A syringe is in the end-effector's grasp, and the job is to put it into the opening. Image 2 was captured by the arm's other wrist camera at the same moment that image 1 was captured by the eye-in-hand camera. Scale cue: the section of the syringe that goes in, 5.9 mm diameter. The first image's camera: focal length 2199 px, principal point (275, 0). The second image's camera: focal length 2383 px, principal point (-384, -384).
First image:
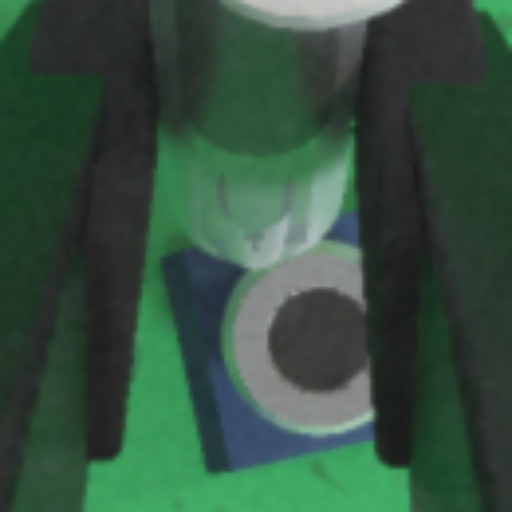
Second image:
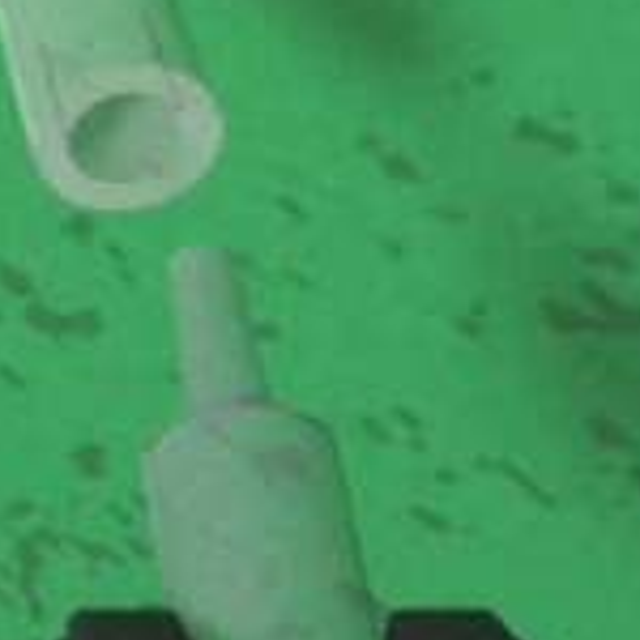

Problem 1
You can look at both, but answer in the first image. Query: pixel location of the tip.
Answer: (254, 240)

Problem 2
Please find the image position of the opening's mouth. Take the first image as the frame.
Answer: (319, 340)

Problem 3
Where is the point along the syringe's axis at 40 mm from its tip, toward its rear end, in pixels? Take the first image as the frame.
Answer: (258, 46)

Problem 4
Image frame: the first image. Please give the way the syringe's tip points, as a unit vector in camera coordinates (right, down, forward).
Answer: [-0.01, 0.40, 0.91]

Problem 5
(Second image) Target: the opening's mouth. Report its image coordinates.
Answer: (127, 138)

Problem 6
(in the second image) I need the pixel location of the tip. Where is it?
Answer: (201, 260)

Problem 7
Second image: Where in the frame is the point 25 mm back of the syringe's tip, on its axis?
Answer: (268, 601)

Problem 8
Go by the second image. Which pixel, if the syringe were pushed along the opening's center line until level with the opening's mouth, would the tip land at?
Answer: (186, 217)

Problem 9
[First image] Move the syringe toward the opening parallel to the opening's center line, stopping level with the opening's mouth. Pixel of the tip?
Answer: (256, 242)

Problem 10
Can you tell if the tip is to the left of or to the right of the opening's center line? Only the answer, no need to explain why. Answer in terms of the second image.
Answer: Right

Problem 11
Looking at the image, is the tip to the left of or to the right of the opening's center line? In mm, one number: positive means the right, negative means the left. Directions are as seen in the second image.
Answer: 2

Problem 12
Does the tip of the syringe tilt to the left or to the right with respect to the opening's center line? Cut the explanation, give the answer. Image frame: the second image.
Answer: Right

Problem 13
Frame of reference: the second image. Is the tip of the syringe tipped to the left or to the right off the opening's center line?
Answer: Right

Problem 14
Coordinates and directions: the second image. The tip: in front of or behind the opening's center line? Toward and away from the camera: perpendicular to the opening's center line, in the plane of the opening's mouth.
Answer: Behind

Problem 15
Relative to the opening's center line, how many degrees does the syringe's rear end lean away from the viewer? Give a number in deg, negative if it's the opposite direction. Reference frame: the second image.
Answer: 14

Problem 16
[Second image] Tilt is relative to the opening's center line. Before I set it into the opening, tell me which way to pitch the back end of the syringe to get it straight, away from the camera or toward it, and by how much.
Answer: Toward the camera by 14°

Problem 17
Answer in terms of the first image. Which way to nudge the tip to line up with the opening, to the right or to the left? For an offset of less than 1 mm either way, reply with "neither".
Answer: Right

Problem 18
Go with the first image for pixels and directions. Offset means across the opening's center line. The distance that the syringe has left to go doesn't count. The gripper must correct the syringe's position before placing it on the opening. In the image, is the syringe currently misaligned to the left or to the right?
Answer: To the left
